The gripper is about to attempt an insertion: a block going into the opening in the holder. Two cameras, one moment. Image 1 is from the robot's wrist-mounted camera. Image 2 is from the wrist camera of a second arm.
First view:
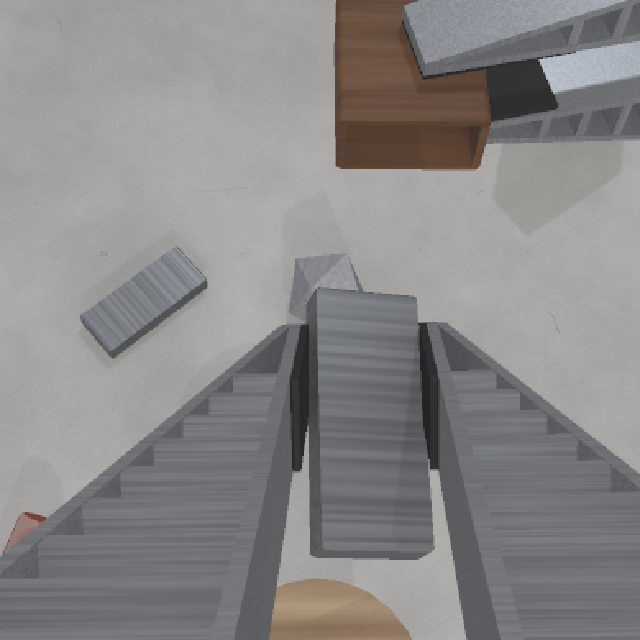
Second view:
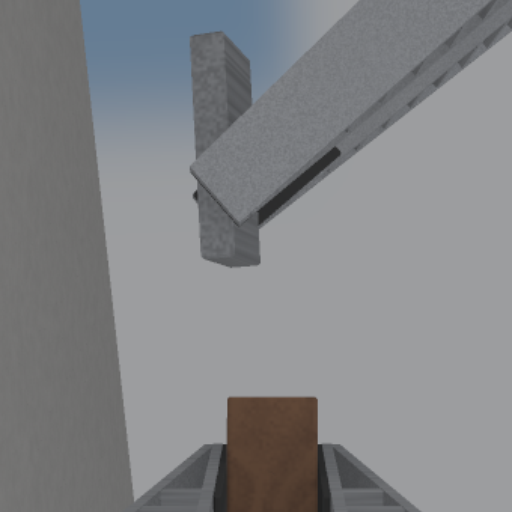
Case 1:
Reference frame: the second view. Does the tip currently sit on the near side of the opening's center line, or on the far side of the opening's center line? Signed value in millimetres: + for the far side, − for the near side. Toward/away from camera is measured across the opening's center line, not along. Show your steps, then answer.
The second view: tip at (232, 262), opening at (272, 396)
The first view: tip at (361, 298), opening at (411, 146)
Let g be the gap along the axis, d the offset away from the second view's camera, and s the offset to the right in the second view
s ≈ -7.5 mm
In the second view it looks 25.7 mm out along the axis: 1.0 g = 25.7
In the first view it looks -9.8 mm across the axis (right is positive): -1.0 d + 0.1 s = -9.8
Solving: g = 25.7 mm, d = 9.0 mm
Answer: 9.0

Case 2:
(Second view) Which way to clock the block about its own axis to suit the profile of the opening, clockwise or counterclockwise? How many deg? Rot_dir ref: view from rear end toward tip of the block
counterclockwise, 15°

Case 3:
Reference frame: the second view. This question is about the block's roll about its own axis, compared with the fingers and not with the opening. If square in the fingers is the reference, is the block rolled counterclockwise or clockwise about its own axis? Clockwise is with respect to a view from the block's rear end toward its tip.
clockwise

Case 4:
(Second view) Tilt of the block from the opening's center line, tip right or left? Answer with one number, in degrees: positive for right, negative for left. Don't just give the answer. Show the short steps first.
Tip at (232, 262)
30 mm back along its center line: (223, 106)
If it were straight, that would be at (232, 107)
The difference has a component of 8.3 px left
At about 5.21 px/mm, that's 8.3 / 5.21 = 1.6 mm
Its rear end leans asin(1.6 / 30) = 3° that way, so its tip points right
Answer: 3

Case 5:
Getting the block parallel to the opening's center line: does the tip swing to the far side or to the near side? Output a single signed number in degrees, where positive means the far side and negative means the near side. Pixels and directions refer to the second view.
-1

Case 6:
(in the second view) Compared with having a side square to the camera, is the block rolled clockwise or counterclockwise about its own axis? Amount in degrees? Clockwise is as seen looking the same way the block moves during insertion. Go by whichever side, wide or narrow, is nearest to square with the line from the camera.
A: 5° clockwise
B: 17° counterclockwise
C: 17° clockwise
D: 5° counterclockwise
C
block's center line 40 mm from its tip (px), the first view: (371, 544)
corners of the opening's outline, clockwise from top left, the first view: (347, 125), (481, 126), (471, 166), (344, 165)
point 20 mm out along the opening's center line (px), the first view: (417, 246)
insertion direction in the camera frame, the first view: [-0.02, -0.85, 0.52]
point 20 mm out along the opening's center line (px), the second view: (272, 286)
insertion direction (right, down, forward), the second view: [0.00, 1.00, -0.04]
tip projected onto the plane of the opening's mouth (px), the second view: (231, 397)
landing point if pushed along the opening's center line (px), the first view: (357, 170)

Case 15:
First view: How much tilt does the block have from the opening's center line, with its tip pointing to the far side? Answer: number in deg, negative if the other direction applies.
-3

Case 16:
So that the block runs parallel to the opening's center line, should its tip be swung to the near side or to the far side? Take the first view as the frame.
far side

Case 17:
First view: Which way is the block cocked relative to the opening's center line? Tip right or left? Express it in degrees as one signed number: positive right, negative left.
-1
